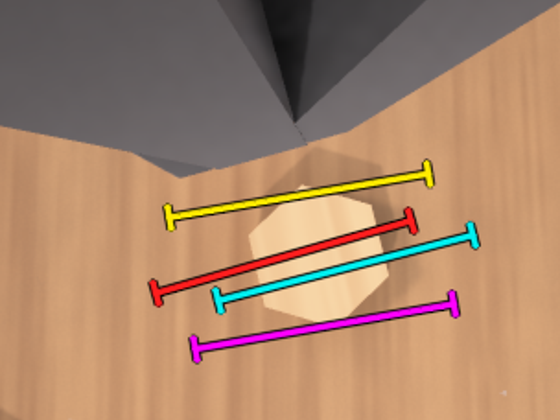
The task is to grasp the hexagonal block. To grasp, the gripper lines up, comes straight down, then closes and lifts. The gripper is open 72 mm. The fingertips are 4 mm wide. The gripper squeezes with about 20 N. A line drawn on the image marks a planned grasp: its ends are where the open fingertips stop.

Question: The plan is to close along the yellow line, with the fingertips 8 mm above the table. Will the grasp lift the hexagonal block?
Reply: No.
